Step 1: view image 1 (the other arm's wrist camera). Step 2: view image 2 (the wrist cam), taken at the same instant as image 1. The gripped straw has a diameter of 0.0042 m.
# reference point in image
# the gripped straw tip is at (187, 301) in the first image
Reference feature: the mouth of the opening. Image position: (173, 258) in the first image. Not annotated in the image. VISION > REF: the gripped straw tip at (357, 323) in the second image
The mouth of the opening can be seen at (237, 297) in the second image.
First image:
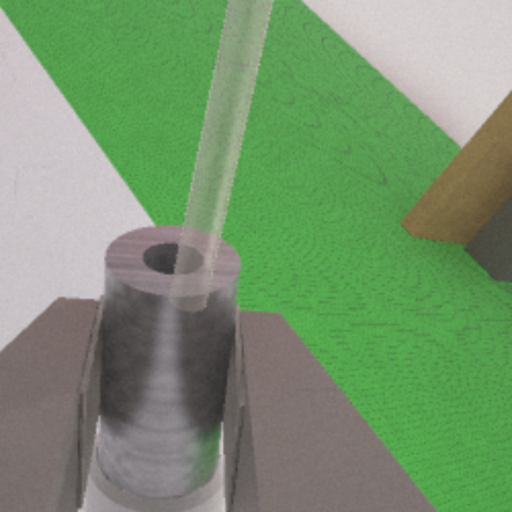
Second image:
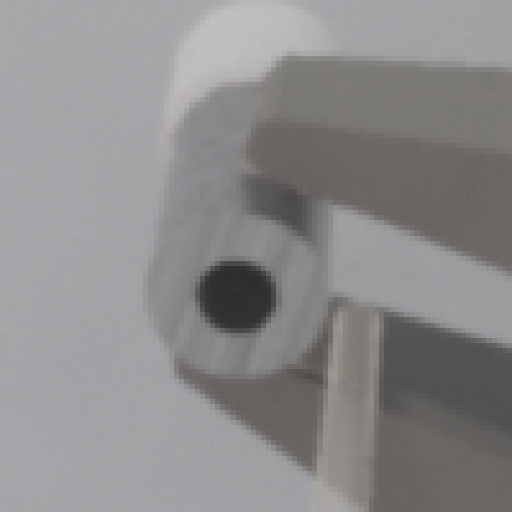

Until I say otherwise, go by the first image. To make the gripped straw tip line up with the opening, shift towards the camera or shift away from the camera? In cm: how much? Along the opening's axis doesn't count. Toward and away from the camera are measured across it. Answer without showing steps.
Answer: away, 1.1 cm

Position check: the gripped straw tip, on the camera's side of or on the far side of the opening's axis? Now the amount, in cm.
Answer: camera's side, 1.1 cm

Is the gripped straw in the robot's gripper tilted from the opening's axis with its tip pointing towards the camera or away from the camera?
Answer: towards

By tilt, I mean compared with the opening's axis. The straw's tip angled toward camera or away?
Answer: toward

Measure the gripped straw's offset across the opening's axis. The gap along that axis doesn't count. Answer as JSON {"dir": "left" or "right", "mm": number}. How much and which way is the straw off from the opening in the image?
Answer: {"dir": "right", "mm": 2}

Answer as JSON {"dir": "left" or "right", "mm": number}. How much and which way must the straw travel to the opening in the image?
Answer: {"dir": "left", "mm": 2}

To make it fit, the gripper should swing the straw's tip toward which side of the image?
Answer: Right

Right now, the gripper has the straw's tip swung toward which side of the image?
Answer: Left
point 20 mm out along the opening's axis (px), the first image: (184, 104)
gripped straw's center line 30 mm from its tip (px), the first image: (243, 36)
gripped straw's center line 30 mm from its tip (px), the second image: (345, 459)
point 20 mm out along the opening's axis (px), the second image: (223, 408)
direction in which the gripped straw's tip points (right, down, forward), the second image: [0.01, -0.41, 0.91]
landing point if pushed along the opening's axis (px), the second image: (357, 317)
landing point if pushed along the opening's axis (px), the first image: (186, 310)

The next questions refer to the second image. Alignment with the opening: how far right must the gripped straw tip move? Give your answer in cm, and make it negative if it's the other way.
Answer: -1.1

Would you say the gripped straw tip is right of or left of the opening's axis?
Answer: right
